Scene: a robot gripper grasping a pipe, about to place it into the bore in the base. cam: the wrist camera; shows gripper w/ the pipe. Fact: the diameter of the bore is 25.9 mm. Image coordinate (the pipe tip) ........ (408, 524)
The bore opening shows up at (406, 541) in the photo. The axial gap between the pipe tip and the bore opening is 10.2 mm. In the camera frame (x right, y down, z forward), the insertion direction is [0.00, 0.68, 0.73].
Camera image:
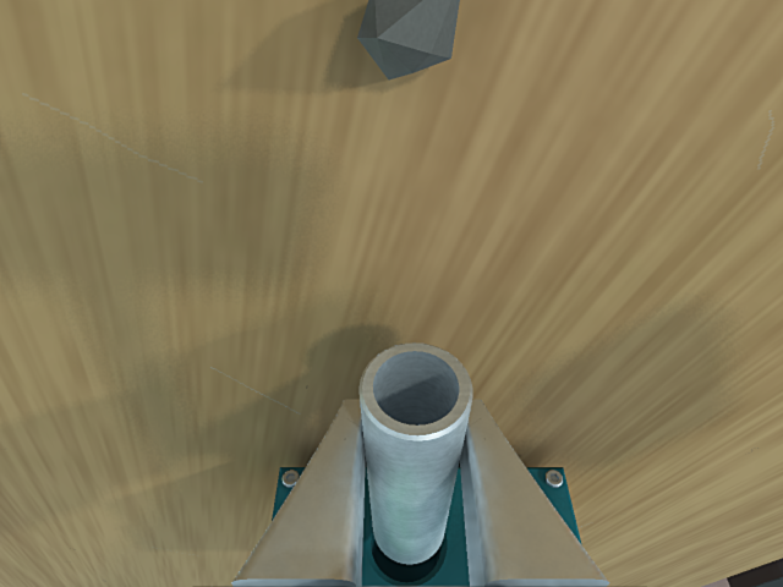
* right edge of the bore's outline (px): (441, 544)
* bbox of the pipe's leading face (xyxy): [373, 489, 444, 563]
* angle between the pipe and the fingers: 90 deg
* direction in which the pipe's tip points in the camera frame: [0.01, 0.68, 0.73]
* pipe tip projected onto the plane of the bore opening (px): (408, 534)
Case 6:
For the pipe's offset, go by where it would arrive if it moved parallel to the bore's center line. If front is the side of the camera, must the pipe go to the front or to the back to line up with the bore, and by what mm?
To the front, 2.4 mm.
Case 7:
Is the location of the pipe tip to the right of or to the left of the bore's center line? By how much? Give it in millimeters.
0.5 mm right
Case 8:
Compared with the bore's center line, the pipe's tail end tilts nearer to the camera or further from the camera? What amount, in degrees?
0 deg
